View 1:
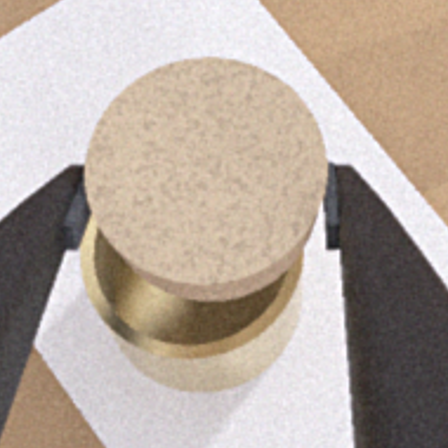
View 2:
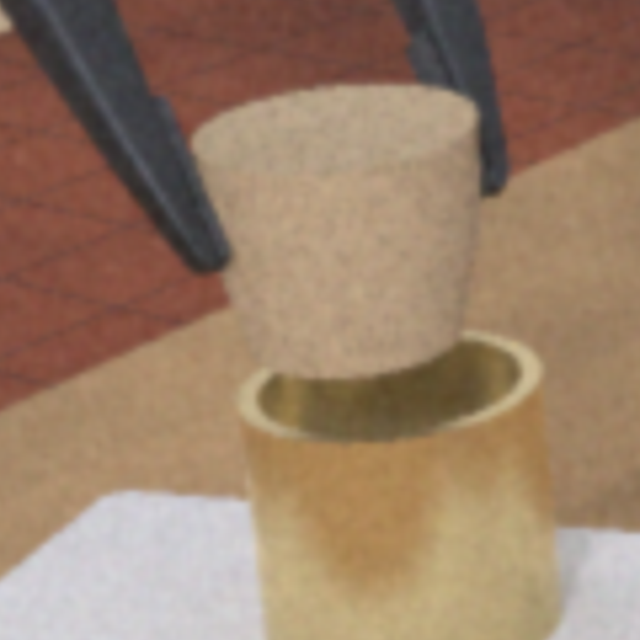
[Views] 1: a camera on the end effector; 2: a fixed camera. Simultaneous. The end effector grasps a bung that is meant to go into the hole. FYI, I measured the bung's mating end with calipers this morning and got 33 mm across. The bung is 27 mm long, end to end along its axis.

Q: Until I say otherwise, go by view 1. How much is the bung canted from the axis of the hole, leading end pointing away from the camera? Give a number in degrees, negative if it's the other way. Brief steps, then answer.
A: Leading end at (217, 223)
20 mm back along its center line: (210, 182)
If it were straight, that would be at (210, 182)
The difference has a component of 0.0 px farther from the camera
At about 6.28 px/mm, that's 0.0 / 6.28 = 0.0 mm
Its top leans asin(0.0 / 20) = 0° that way
Final answer: 0
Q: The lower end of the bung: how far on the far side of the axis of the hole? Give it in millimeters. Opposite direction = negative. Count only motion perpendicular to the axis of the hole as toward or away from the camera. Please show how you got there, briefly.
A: View 1: leading end at (217, 223), hole at (192, 248)
View 2: leading end at (357, 338), hole at (389, 384)
Let g be the gap along the axis, d the offset away from view 1's camera, and s the offset to the right in view 1
s ≈ 4.9 mm
In view 1 it looks 2.9 mm out along the axis: 0.29 g + 0.96 d - 0.04 s = 2.9
In view 2 it looks 6.0 mm out along the axis: 0.93 g - 0.28 d - 0.23 s = 6.0
Solving: g = 7.9 mm, d = 0.8 mm
Final answer: 0.8
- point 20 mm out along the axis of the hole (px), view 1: (182, 211)
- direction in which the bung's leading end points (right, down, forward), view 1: [-0.05, 0.37, 0.93]
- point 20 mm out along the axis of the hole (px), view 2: (373, 232)
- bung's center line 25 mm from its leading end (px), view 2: (336, 145)
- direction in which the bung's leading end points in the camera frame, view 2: [0.09, 0.97, 0.22]
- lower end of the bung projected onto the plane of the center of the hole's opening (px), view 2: (363, 398)
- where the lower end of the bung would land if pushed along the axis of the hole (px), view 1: (220, 237)
